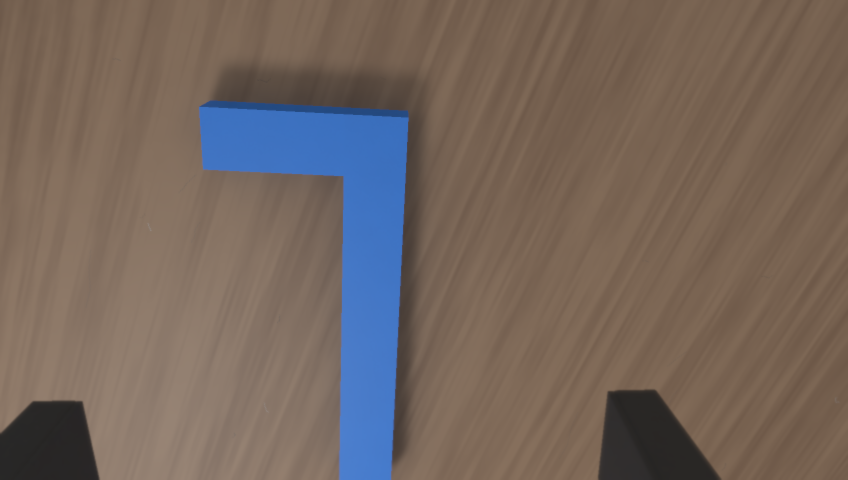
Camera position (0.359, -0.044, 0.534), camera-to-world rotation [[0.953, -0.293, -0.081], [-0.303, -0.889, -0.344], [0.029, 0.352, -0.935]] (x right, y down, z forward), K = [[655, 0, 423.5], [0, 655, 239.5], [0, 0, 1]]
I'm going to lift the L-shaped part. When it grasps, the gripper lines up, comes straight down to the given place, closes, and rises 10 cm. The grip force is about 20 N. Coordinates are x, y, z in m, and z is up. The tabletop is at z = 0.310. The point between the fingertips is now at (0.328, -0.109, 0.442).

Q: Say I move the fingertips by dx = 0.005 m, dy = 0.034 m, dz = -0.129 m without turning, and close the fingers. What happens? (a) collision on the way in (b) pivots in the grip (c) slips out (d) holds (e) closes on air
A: a

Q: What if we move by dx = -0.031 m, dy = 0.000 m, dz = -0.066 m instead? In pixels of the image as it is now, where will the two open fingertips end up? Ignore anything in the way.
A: (97, 316) and (421, 311)

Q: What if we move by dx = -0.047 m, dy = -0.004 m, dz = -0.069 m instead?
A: (54, 339) and (368, 334)
